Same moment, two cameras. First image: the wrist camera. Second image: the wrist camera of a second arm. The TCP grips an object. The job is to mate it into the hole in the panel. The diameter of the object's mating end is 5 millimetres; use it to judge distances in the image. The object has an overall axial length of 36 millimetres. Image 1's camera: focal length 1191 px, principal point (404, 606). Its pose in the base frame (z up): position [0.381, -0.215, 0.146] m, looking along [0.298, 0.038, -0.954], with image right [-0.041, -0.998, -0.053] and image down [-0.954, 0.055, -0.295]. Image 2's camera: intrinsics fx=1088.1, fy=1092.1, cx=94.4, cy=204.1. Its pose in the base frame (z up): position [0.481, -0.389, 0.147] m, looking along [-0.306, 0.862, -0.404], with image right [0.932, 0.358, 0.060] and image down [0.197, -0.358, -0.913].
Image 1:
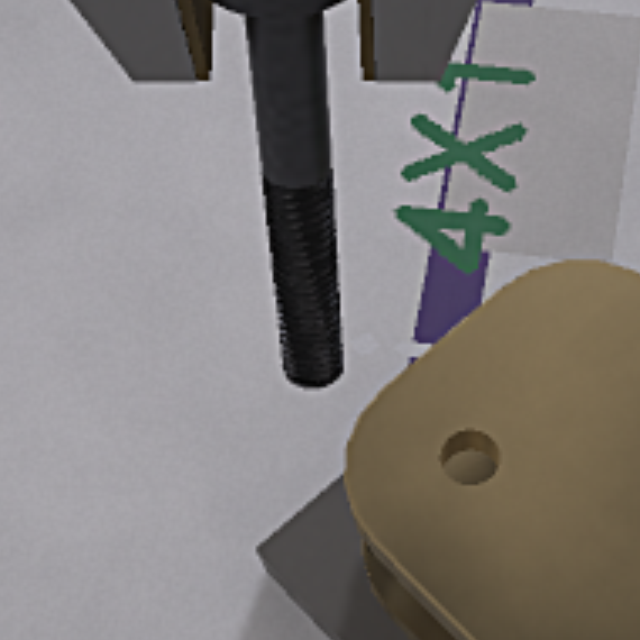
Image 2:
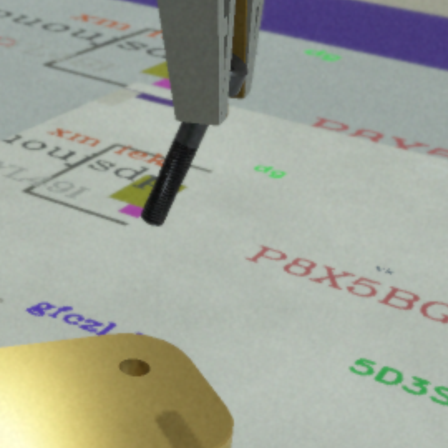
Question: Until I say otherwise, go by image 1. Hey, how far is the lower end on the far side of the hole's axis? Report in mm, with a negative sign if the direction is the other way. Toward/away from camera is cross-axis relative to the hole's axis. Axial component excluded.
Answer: -1.9
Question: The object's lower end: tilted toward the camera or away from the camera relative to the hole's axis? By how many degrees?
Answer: Toward, 17.9 deg
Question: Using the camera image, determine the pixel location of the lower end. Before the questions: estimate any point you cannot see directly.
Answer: (313, 369)
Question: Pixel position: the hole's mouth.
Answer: (470, 457)
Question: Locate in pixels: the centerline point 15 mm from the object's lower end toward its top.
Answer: (300, 210)
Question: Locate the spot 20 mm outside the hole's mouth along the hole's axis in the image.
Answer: (470, 359)
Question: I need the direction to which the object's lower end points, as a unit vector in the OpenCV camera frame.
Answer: [0.00, 0.58, 0.81]
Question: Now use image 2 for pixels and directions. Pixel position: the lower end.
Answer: (151, 219)
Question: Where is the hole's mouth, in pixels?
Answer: (134, 367)
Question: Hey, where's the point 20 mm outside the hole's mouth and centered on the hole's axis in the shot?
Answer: (142, 274)
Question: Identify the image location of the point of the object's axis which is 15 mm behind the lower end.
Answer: (180, 156)
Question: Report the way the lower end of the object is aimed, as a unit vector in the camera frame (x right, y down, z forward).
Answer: [-0.32, 0.78, 0.53]
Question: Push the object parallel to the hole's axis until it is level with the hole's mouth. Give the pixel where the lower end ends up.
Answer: (141, 333)
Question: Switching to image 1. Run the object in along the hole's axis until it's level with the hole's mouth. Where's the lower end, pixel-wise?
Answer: (345, 491)
